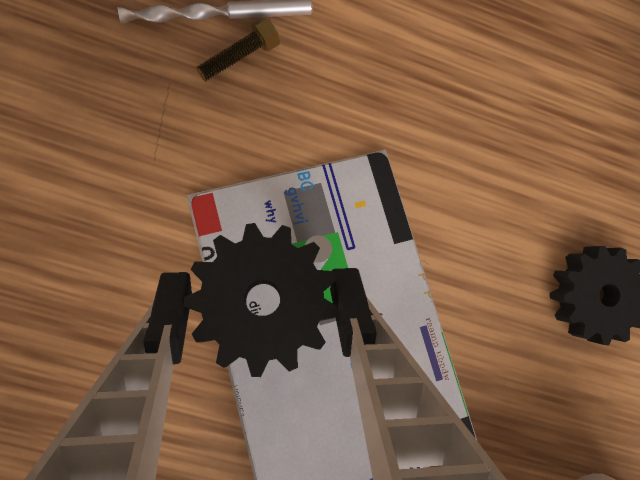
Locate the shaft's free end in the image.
(318, 248)
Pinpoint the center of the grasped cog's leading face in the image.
(263, 300)
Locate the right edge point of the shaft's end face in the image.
(331, 249)
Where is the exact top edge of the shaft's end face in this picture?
(318, 235)
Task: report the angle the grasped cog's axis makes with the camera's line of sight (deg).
5
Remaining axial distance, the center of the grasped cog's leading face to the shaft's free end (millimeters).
Can't tell exactly from nearly end-on: about 5 to 21 mm. A look from the side would settle it.
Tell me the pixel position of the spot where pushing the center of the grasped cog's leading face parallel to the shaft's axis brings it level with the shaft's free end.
(263, 304)
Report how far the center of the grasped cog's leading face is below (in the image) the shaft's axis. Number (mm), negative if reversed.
15.8
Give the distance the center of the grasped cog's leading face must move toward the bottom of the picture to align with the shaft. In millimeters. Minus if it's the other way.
-15.8
